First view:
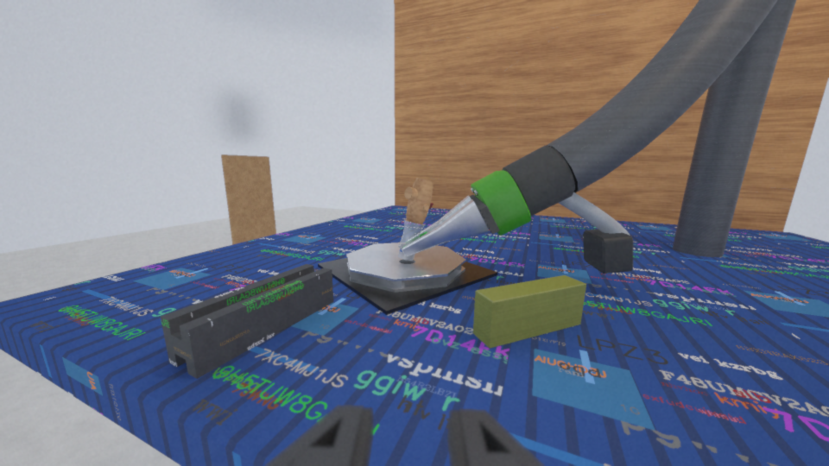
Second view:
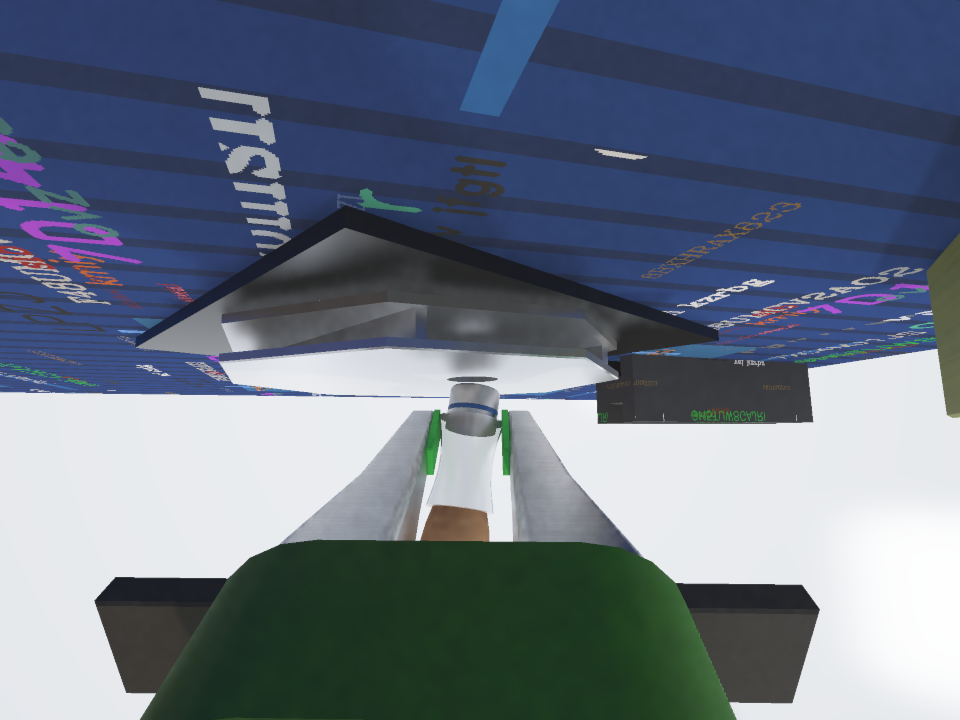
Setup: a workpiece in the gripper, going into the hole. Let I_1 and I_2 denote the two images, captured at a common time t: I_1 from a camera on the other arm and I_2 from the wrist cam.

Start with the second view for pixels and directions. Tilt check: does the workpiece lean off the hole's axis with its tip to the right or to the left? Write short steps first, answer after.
Tip at [475, 390]
30 mm back along its center line: [462, 490]
If it were straight, that would be at [476, 491]
The difference has a component of 13.8 px to the left
At about 3.43 px/mm, that's 13.8 / 3.43 = 4.0 mm
Its rear end leans asin(4.0 / 30) = 8° that way, so its tip points to the right
So: Right

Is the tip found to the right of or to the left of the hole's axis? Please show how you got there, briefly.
Tip at [475, 390], hole at [472, 379]
Gap along the axis ≈ 3.3 mm
Pushed straight in, it lands at [475, 379]
Its miss has a component of 3.0 px to the right
Scale that way ≈ 3.27 px/mm
Offset = 3.0 / 3.27 = 0.9 mm
So: Right

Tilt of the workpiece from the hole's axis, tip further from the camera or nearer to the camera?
Further
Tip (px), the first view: [405, 258]
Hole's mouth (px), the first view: [407, 261]
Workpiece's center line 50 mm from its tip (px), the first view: [418, 207]
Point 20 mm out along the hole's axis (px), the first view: [407, 241]
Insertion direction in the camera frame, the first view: [-0.01, 0.98, 0.22]
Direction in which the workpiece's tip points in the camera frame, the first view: [-0.24, 0.97, 0.11]
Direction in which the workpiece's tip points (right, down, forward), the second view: [0.12, -0.93, 0.35]
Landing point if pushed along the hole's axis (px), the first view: [405, 261]

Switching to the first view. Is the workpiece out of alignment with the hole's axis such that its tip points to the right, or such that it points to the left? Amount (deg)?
Left, 13°

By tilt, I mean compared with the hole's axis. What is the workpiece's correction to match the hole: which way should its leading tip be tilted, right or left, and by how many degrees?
Right, 13 degrees
